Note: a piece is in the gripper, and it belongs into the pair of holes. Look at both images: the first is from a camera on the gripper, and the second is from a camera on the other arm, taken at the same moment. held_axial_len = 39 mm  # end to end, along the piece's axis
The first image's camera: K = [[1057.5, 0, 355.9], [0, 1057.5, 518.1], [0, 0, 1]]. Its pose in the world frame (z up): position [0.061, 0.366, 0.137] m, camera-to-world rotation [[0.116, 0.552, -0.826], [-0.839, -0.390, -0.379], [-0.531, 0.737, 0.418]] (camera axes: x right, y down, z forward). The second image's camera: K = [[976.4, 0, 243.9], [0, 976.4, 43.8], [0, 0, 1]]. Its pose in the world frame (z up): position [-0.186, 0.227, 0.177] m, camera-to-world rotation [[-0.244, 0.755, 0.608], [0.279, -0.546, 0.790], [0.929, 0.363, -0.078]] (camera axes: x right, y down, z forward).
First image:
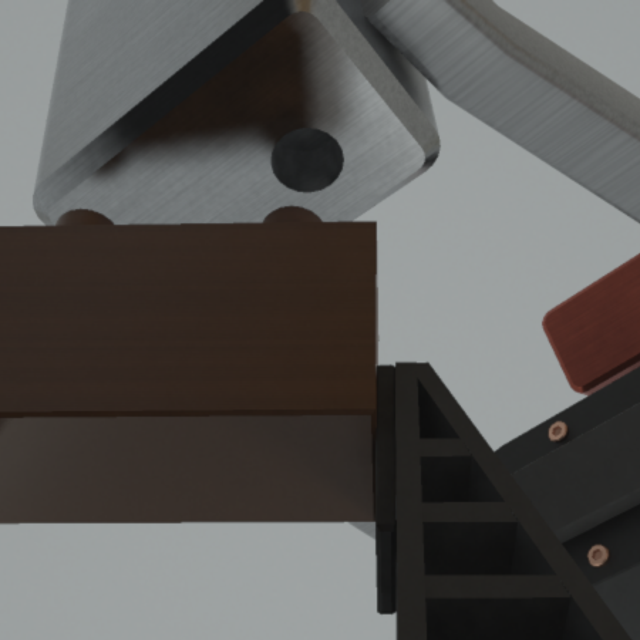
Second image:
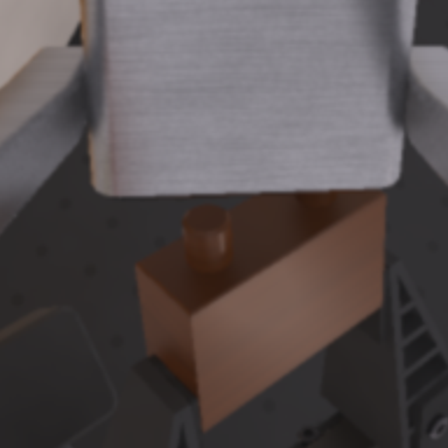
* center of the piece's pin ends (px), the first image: [191, 233]
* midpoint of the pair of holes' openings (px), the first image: [232, 215]
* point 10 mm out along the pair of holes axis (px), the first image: [233, 264]
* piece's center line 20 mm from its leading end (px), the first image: [169, 343]
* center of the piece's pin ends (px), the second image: [262, 185]
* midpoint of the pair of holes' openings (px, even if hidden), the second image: [261, 159]
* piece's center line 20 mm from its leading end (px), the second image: [266, 270]
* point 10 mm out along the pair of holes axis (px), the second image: [260, 210]
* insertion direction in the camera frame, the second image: [0.01, -0.90, -0.44]
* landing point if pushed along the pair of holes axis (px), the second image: [264, 138]
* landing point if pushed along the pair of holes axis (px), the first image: [192, 186]
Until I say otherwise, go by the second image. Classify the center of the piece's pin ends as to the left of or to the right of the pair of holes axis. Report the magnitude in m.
0.0003 m right
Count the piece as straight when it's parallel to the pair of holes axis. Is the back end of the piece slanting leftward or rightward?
It slants rightward.
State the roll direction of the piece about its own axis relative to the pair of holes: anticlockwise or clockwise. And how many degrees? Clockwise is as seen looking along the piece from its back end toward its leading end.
35° clockwise
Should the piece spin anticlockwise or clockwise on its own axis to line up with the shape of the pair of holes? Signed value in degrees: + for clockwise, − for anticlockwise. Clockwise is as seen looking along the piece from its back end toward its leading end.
-35
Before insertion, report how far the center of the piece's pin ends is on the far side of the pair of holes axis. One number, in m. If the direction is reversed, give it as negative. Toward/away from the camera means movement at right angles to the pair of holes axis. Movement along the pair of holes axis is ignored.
+0.0065
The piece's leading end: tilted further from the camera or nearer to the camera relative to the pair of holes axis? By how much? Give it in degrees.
5° nearer
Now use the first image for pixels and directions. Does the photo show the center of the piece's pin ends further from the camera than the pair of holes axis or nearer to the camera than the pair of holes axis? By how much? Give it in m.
0.0041 m nearer
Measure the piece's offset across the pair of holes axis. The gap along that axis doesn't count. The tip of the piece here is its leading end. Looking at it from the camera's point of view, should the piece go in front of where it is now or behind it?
behind
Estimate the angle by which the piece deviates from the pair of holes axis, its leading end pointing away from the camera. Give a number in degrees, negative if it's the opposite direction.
+1
